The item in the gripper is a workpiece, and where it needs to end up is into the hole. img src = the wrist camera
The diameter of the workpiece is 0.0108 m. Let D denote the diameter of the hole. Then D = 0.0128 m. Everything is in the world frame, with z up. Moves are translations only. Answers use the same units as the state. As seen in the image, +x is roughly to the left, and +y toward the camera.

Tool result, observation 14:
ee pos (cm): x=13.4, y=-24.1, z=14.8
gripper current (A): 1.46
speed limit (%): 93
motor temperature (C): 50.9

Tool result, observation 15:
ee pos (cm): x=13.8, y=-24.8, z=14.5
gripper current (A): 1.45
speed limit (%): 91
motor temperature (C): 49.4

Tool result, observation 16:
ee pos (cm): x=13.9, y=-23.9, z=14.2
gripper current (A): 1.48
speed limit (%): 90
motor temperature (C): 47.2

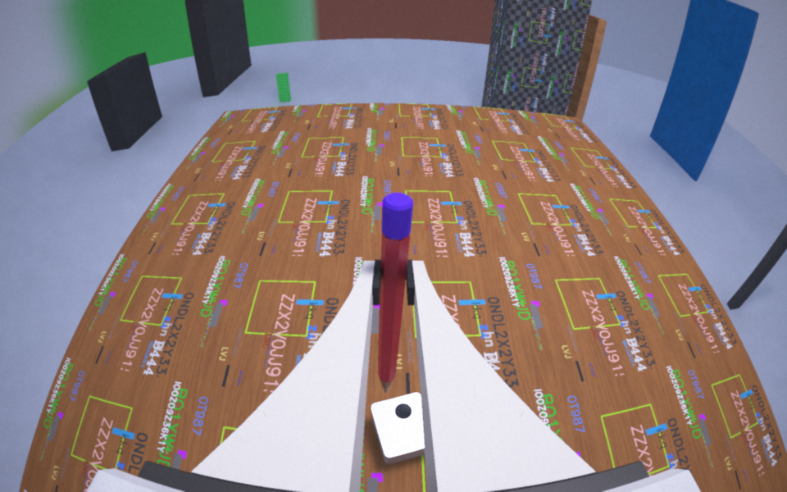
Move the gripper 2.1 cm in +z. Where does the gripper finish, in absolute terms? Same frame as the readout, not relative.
x=13.9, y=-23.9, z=16.3

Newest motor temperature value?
47.2 C

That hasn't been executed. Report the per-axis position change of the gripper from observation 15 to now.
x=0.1, y=0.9, z=-0.3
